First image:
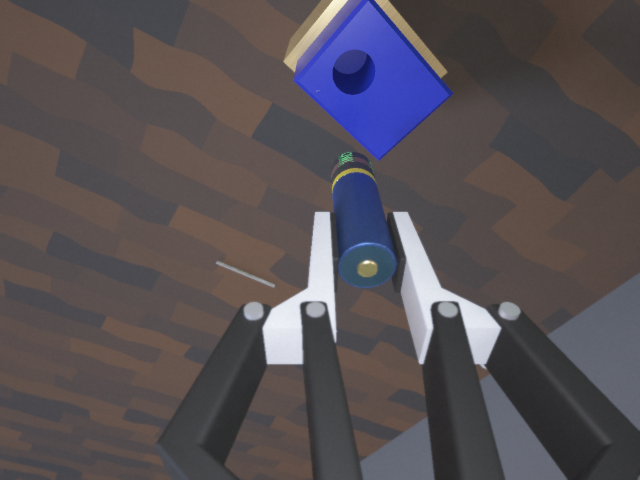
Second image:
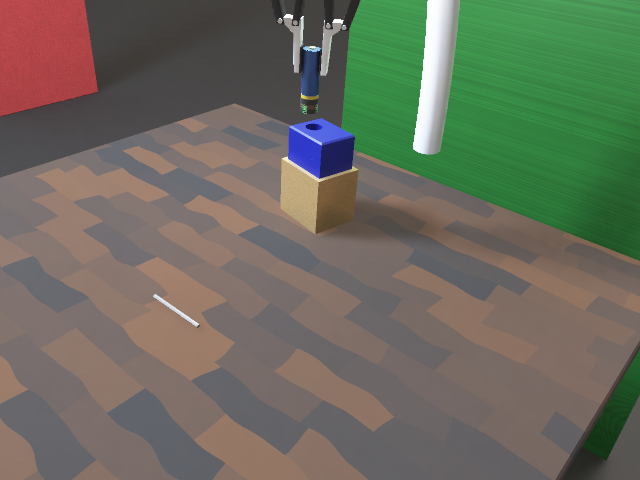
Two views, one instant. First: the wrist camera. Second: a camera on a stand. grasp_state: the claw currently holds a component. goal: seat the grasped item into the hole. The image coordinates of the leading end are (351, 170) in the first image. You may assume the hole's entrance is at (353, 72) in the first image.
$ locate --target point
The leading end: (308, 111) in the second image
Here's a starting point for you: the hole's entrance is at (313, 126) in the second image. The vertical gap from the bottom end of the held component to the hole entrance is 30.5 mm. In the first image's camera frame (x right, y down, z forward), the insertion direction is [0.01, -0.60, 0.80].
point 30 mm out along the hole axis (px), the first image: (359, 92)
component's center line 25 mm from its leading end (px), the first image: (356, 200)
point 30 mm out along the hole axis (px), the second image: (315, 101)
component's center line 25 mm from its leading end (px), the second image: (310, 88)
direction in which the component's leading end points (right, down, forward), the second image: [-0.06, 0.84, 0.55]
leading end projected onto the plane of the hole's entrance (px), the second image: (307, 138)
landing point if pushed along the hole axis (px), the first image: (347, 143)
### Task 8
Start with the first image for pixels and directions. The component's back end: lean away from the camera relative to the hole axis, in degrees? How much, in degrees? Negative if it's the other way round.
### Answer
0
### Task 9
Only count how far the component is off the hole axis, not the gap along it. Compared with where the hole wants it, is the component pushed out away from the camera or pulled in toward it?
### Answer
Pushed out
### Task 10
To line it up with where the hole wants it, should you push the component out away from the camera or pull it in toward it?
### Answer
Pull in
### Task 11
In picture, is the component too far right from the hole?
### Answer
No
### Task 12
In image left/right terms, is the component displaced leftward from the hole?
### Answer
Yes
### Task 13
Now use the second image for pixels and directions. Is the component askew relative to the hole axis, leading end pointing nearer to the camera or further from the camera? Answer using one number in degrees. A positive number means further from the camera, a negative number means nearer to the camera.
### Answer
0
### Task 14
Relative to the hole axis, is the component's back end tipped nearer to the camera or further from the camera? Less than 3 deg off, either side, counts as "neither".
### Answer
neither
